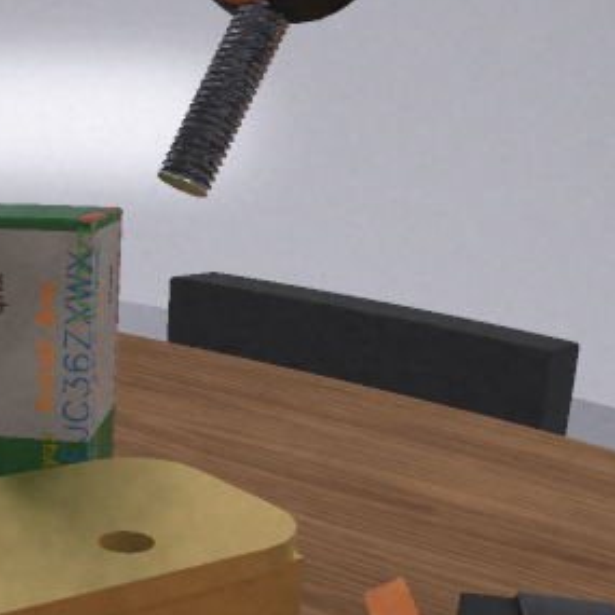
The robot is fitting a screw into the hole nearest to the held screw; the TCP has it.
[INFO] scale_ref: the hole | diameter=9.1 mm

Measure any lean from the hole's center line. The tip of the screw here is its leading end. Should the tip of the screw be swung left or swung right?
It should be swung right.
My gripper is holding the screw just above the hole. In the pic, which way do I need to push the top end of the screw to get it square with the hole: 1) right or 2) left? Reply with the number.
2
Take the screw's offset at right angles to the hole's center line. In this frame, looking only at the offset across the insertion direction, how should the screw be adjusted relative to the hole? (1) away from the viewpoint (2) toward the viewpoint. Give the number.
1
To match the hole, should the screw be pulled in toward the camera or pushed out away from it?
Pushed out
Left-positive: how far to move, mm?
6 mm
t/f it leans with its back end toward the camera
false
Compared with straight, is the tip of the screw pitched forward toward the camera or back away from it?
The tip is pitched forward toward the camera.
